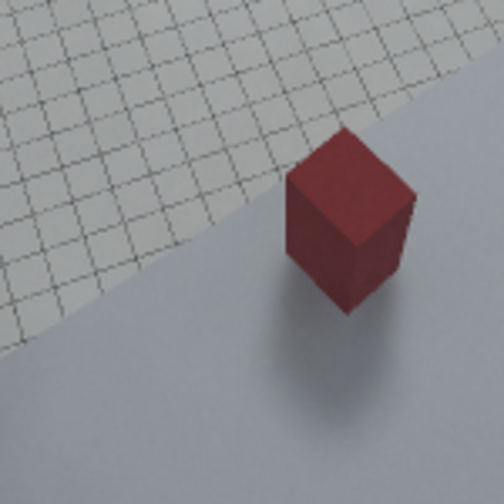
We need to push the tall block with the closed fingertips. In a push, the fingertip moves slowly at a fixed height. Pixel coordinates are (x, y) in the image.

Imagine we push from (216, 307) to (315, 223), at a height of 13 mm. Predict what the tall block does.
It slides, and turns clockwise by about 40° (seen from above).
